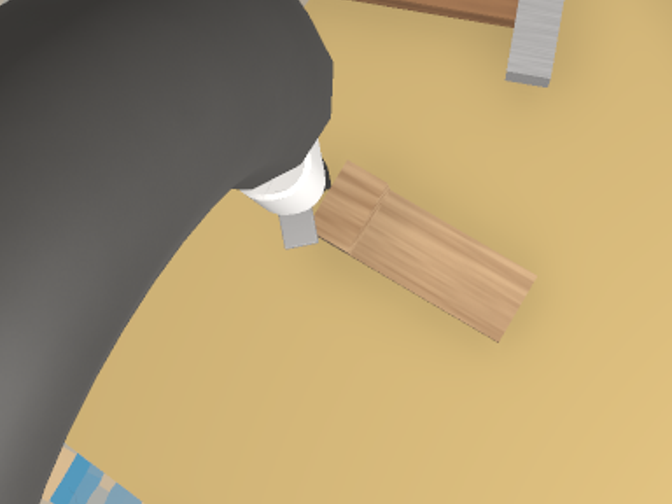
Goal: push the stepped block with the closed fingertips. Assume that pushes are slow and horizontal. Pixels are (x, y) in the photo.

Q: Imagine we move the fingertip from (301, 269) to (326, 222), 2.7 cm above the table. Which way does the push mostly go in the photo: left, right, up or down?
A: up

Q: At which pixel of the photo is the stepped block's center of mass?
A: (404, 242)

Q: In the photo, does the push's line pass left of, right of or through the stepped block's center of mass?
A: Left of it

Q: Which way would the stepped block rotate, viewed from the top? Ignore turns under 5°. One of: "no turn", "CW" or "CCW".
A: CW
